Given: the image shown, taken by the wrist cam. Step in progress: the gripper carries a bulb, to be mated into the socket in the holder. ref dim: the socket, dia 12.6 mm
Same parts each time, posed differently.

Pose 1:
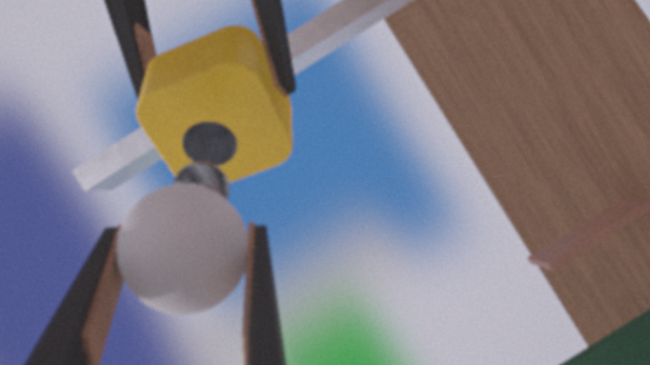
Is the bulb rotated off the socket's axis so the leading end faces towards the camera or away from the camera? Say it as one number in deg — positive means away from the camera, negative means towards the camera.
13

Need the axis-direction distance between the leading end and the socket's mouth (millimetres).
17.9 mm

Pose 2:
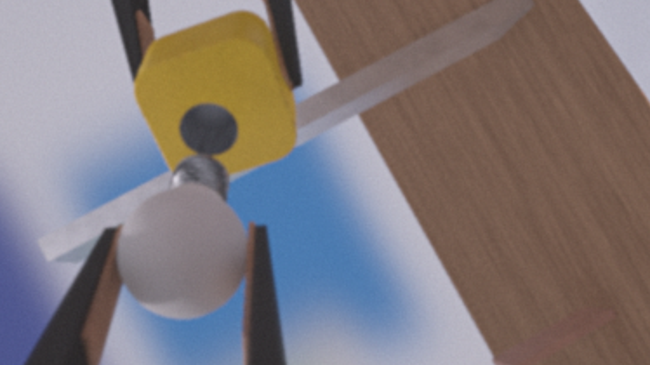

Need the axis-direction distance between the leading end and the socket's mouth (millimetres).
10.3 mm

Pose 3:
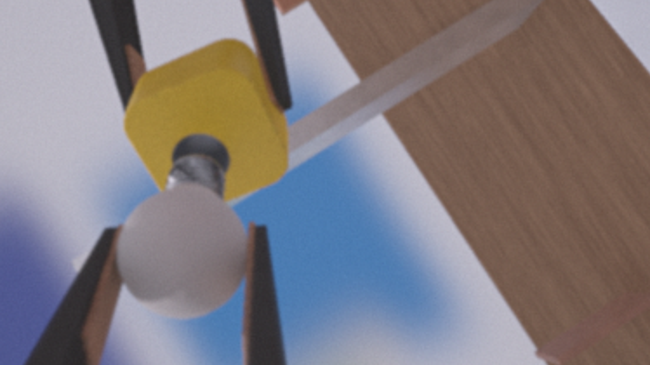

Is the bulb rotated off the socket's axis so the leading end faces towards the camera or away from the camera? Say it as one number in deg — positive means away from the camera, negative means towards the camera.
0

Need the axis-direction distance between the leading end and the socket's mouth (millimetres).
8.0 mm

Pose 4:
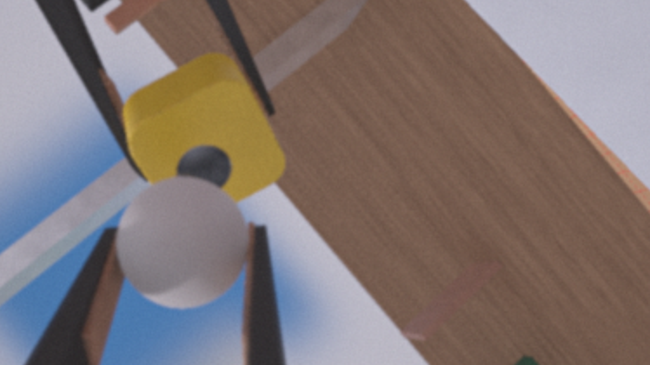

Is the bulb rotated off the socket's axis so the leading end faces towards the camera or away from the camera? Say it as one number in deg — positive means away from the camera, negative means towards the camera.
16

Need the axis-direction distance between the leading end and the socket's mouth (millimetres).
12.3 mm

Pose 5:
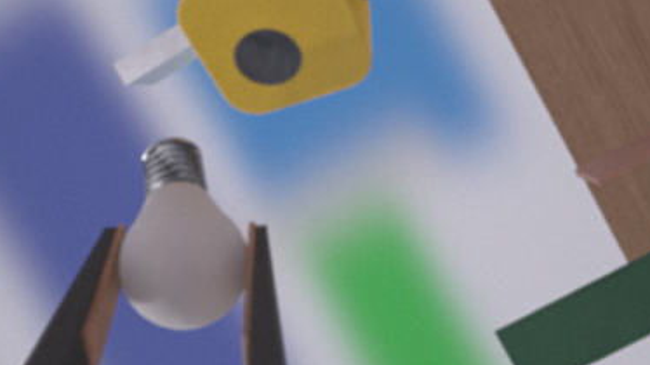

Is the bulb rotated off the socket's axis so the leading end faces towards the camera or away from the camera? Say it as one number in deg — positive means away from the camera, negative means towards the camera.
-1

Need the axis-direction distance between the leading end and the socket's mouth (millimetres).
5.6 mm

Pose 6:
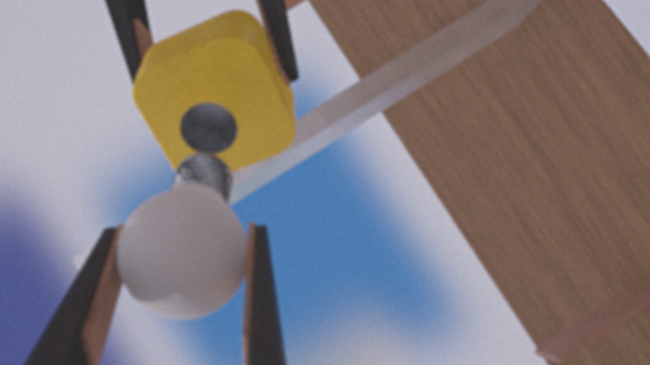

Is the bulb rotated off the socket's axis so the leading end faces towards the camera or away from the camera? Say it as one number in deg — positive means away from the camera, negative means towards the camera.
-2

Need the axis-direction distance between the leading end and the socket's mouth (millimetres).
13.2 mm

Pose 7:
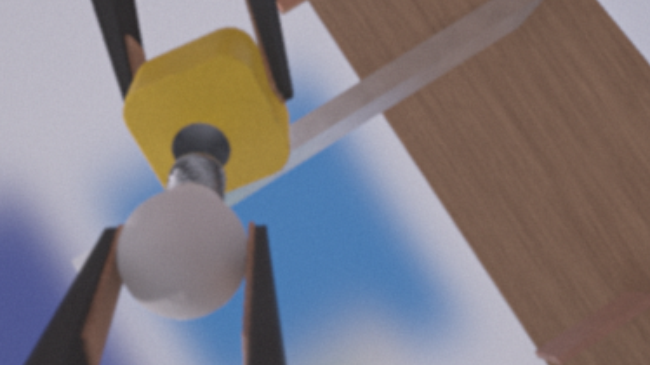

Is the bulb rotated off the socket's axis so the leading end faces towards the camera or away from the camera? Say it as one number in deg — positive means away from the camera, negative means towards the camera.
-1

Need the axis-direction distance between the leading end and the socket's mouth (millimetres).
7.5 mm

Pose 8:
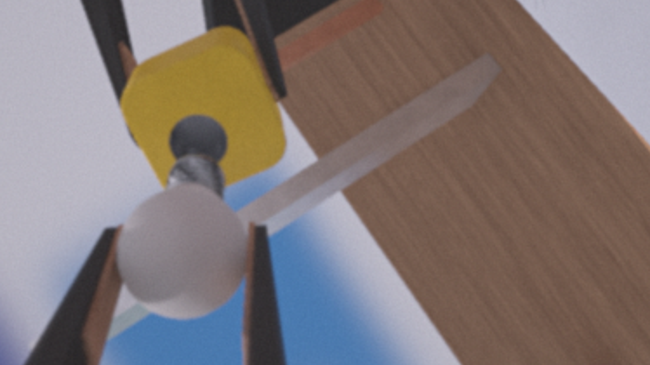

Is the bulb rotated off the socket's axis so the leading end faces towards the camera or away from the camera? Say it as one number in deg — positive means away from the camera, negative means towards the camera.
-7

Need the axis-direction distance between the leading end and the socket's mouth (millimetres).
8.7 mm
